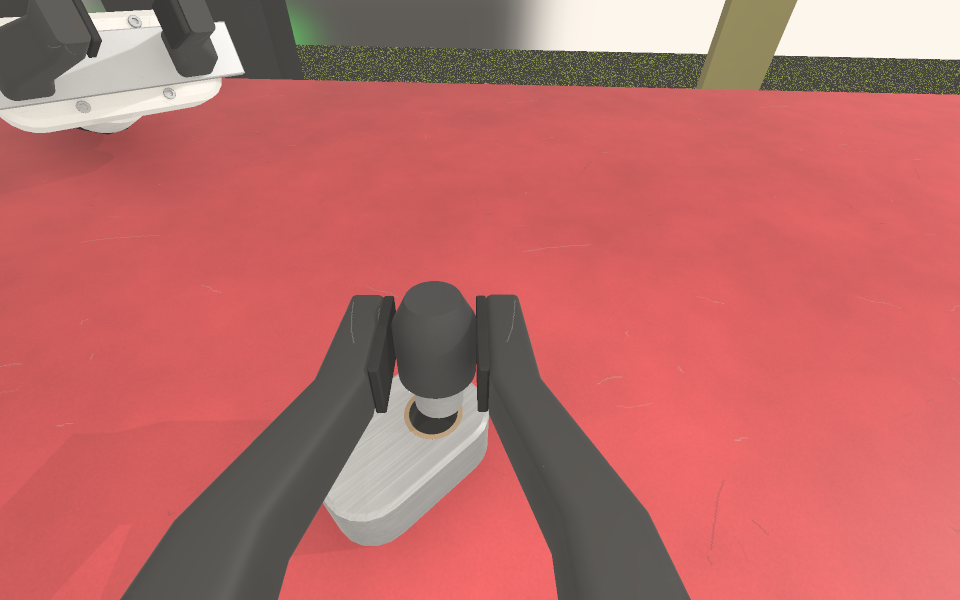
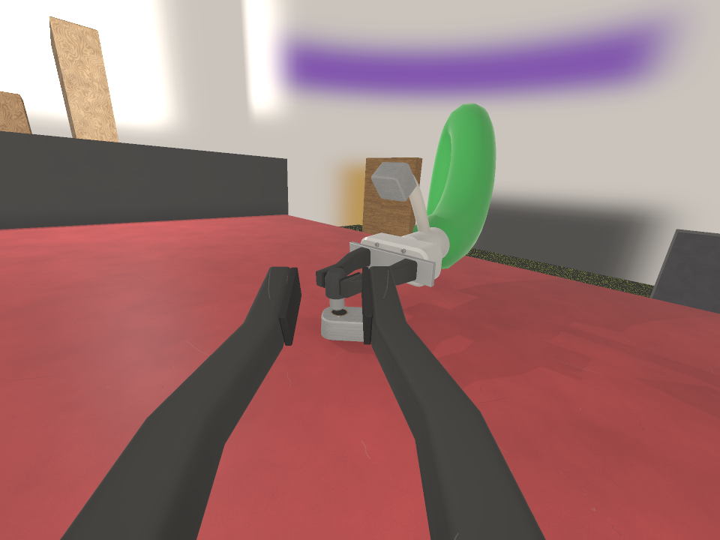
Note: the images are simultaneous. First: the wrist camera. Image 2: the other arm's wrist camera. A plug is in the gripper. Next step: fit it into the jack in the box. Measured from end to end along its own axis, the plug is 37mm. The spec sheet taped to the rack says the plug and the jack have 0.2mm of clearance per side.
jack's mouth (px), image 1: (433, 412)
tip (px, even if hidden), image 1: (439, 402)
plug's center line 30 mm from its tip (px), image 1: (434, 320)
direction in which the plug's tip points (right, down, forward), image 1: [-0.02, 0.79, 0.62]
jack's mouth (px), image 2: (339, 311)
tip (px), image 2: (337, 308)
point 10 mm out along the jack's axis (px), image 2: (339, 301)
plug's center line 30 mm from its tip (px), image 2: (336, 277)
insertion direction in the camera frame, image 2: [-0.05, 0.95, 0.30]
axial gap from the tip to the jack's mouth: 3.2 mm
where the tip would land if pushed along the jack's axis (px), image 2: (337, 311)
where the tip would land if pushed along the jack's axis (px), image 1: (440, 409)
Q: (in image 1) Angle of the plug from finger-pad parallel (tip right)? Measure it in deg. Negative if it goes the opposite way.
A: 0
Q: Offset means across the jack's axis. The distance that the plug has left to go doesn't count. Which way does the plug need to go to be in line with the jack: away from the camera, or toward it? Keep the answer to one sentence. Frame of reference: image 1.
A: It needs to go toward the camera.
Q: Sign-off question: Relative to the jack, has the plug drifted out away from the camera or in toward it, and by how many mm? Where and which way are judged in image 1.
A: Out away from the camera, 0.7 mm
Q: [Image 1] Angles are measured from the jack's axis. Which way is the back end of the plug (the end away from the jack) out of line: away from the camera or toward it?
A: Away from the camera
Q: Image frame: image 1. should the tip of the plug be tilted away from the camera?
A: yes
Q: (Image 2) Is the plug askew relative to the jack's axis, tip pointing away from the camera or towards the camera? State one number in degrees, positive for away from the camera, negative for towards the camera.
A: 3
